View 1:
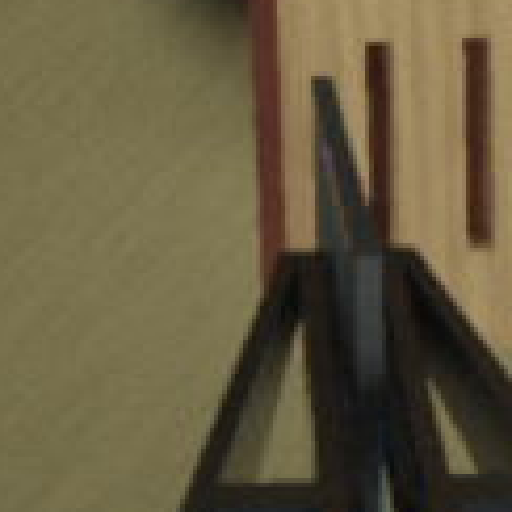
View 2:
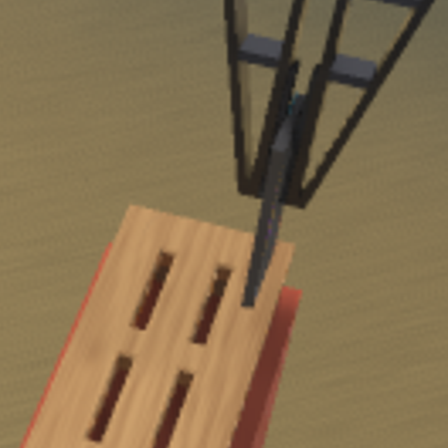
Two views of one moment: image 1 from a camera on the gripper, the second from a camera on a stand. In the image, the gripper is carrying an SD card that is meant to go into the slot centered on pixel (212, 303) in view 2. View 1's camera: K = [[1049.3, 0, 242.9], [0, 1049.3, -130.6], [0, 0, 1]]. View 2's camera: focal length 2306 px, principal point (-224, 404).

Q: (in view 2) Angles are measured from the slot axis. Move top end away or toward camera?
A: toward
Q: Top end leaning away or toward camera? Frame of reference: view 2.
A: away
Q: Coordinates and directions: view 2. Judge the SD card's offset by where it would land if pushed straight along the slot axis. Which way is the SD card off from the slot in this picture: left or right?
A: right
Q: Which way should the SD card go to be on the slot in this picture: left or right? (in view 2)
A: left
